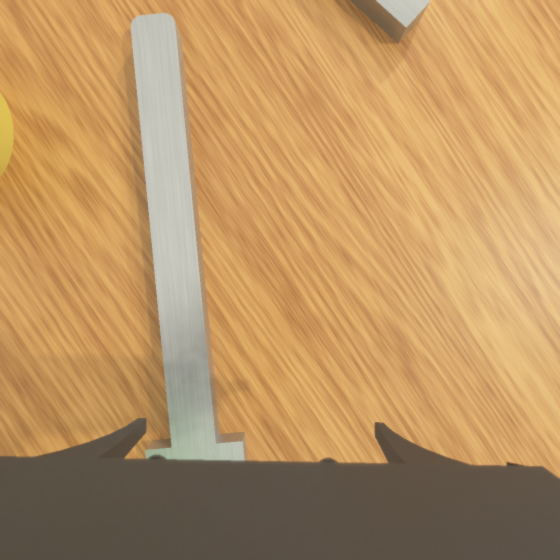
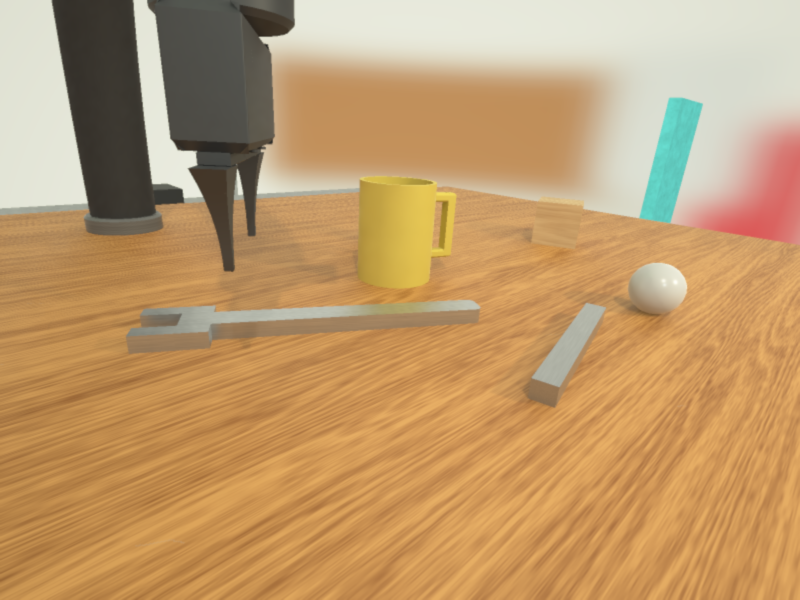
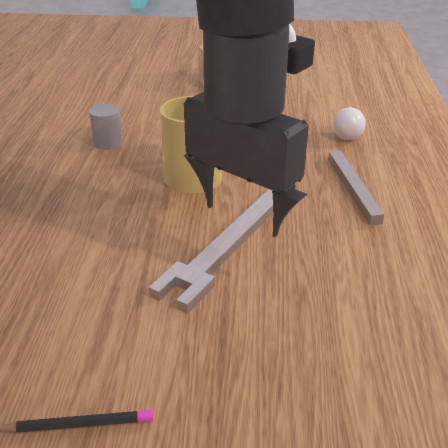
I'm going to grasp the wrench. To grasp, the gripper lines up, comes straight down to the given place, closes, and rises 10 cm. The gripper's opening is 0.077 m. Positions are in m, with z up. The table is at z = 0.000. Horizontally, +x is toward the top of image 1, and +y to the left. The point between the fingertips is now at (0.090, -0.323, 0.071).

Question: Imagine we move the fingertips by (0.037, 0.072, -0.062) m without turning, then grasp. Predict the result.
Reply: A finger hits the wrench on the way in.
